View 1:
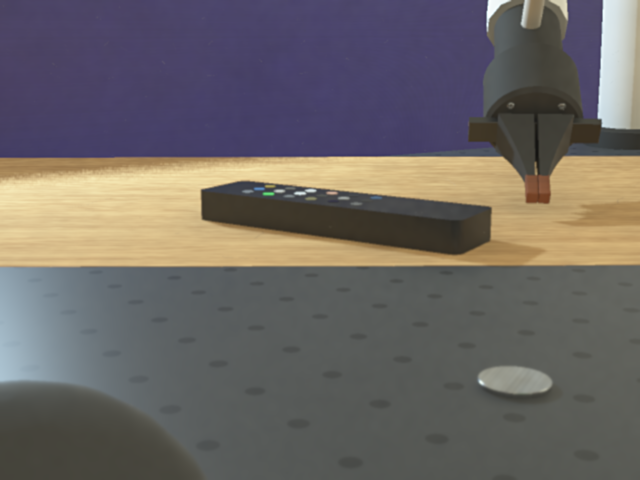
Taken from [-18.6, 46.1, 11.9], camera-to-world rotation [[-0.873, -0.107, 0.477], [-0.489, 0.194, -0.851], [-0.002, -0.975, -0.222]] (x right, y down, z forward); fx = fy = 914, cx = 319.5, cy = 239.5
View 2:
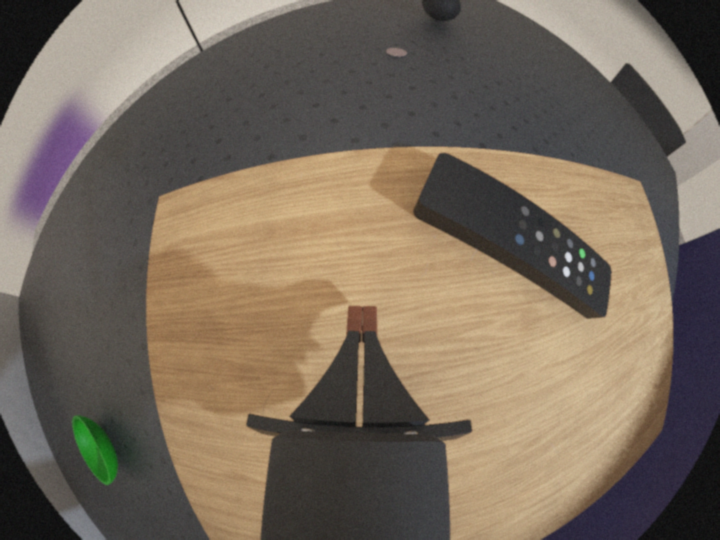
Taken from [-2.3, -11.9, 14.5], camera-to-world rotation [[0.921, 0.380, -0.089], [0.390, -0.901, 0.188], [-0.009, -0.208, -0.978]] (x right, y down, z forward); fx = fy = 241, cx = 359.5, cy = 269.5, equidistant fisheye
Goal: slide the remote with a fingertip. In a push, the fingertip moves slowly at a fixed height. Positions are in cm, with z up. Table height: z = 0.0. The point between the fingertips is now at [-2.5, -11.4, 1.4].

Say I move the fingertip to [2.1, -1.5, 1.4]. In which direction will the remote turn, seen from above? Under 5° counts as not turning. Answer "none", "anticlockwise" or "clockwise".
clockwise
